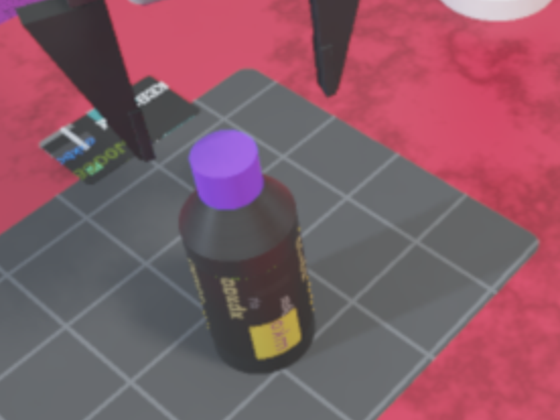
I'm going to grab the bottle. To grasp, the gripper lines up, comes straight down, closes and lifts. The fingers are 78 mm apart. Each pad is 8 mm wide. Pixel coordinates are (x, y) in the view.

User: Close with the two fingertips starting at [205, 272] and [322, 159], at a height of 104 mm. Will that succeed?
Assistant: No
